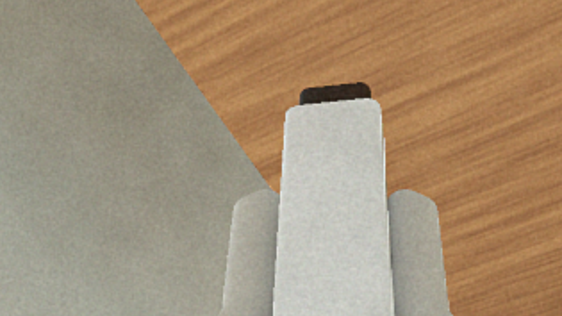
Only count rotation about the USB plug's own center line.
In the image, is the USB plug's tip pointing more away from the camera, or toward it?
Away
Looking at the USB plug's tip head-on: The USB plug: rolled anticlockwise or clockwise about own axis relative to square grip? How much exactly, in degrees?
7° clockwise
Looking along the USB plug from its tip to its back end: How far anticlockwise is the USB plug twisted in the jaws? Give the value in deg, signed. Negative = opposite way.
-7
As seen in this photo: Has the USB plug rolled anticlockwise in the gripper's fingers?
Yes
